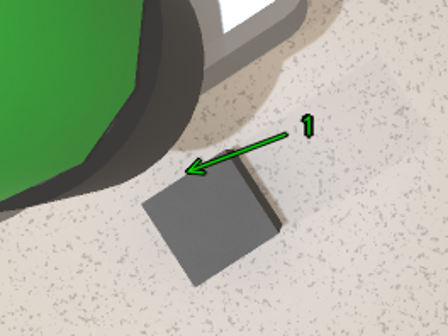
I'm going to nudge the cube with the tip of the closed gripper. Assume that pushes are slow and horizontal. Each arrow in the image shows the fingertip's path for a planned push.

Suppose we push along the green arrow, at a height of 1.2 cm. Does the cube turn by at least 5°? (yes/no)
yes
